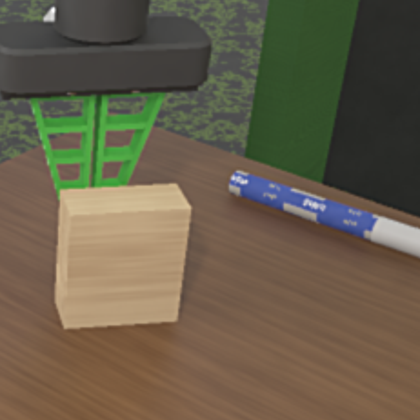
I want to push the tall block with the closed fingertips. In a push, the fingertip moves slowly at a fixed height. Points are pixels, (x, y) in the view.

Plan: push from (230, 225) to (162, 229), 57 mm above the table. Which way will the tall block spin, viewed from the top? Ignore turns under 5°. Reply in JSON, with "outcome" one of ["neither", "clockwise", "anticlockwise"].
{"outcome": "clockwise"}
